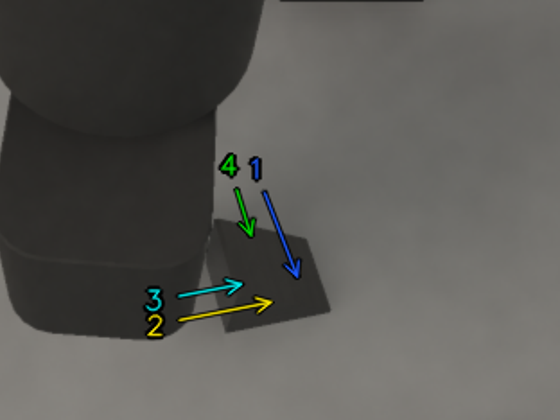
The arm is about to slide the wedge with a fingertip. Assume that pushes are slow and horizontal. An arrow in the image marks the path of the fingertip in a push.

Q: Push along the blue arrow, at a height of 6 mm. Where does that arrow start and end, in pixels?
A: From [264, 192] to [297, 276]

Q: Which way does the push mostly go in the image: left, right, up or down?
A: down

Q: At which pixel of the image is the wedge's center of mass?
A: [256, 276]

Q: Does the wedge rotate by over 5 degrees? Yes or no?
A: Yes
